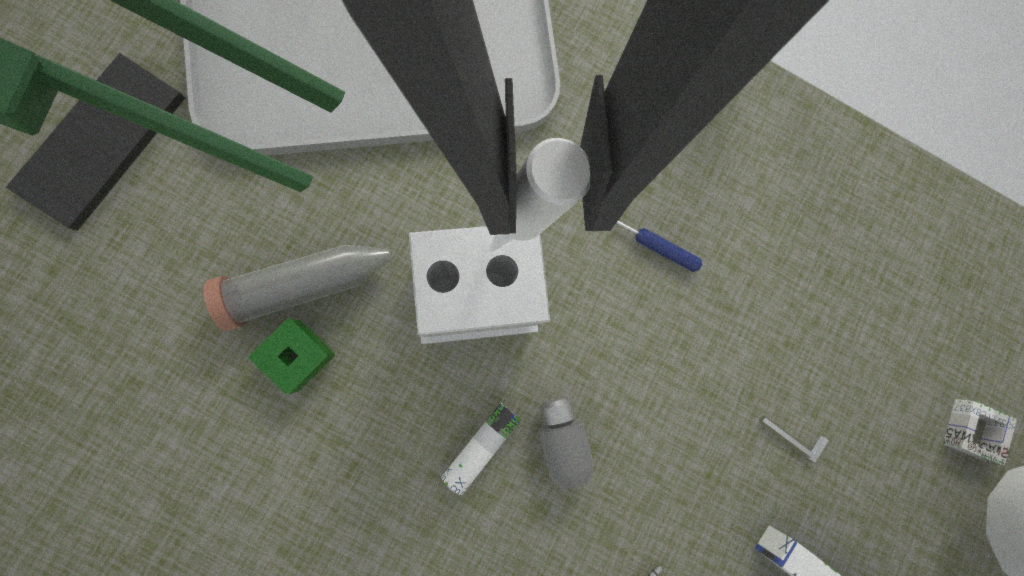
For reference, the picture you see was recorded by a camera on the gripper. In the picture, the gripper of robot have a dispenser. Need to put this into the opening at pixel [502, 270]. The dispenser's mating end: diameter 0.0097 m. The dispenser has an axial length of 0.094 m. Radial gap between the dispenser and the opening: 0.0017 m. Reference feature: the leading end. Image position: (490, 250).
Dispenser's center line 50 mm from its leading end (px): (518, 219)
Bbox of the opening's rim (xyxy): [486, 255, 518, 287]
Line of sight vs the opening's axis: 9.2°
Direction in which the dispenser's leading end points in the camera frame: [-0.20, 0.12, 0.97]
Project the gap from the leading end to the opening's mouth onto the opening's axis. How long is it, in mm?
Hard to tell when looking along the axis: probably 0 to 22 mm. A look from the side would settle it.
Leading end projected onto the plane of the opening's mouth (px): (489, 252)
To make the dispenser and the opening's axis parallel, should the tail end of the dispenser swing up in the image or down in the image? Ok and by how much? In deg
Down, 0.8°
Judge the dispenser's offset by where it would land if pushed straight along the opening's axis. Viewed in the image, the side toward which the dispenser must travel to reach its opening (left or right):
Right
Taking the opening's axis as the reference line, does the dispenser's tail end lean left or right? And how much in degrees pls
Right, 6.3°
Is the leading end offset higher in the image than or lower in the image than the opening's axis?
Higher
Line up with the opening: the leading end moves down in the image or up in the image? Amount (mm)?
Down, 7.5 mm
